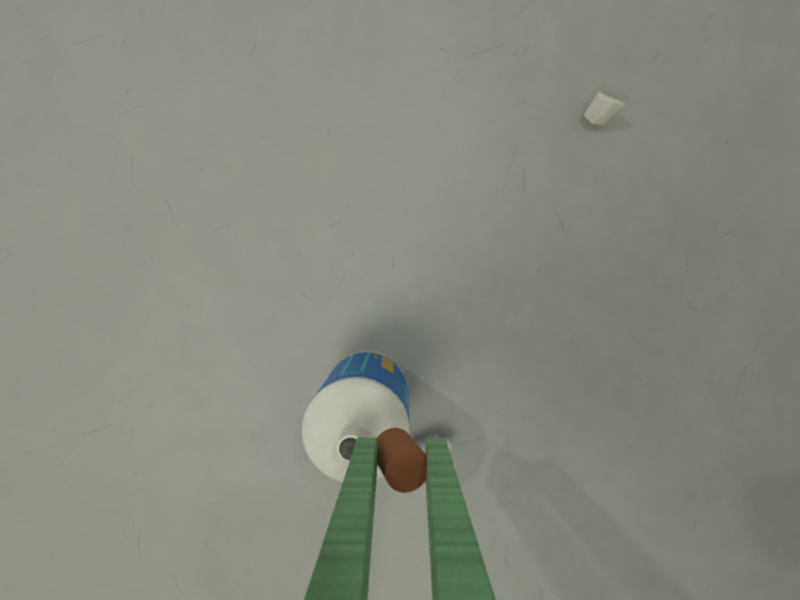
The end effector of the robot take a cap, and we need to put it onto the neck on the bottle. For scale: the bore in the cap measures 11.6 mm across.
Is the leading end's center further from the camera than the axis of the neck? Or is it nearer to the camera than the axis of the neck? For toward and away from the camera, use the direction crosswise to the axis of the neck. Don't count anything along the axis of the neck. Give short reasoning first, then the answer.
Leading end at [392, 447], neck at [350, 449]
Gap along the axis ≈ 2.4 mm
Pushed straight on, it lands at [393, 445]
Its miss has a component of 10.7 px nearer to the camera
Scale that way ≈ 2.54 px/mm
Offset = 10.7 / 2.54 = 4.2 mm
Answer: Nearer

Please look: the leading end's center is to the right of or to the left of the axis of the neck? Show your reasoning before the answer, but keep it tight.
Leading end at [392, 447], neck at [350, 449]
Gap along the axis ≈ 2.4 mm
Pushed straight on, it lands at [393, 445]
Its miss has a component of 40.9 px to the right
Scale that way ≈ 2.62 px/mm
Offset = 40.9 / 2.62 = 15.6 mm
Answer: Right
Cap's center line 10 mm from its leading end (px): [400, 459]
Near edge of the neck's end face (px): [353, 435]
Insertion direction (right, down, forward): [0.01, -0.07, 1.00]
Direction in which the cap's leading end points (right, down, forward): [-0.29, -0.07, 0.95]
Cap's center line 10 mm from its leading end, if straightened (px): [392, 459]
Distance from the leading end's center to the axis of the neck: 16.2 mm
